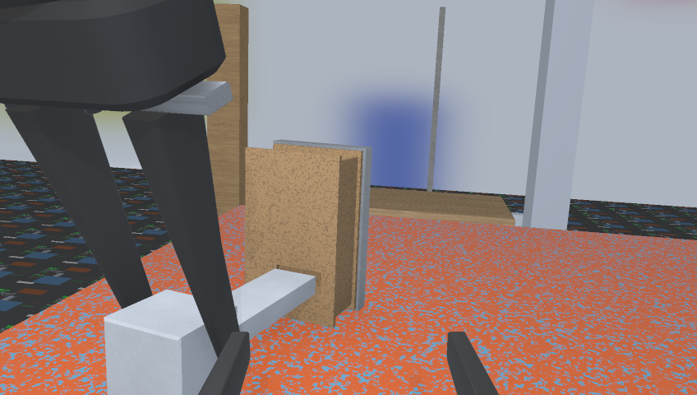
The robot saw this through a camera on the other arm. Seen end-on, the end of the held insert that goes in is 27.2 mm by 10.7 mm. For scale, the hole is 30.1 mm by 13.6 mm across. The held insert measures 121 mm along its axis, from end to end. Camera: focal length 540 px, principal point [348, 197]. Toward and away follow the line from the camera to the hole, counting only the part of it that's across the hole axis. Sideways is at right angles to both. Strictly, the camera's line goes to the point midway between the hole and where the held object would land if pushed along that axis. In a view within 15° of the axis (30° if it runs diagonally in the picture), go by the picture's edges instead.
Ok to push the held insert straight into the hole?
Yes. It's lined up and straight, so slide it straight in.
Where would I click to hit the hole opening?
[298, 279]
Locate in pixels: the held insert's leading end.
[294, 281]
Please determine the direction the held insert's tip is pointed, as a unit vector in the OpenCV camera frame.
[0.40, -0.16, 0.90]
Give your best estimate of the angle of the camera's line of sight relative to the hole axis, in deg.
34°
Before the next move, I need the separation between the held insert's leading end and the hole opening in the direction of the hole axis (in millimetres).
3.1 mm
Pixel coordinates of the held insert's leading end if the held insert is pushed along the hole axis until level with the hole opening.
[297, 279]
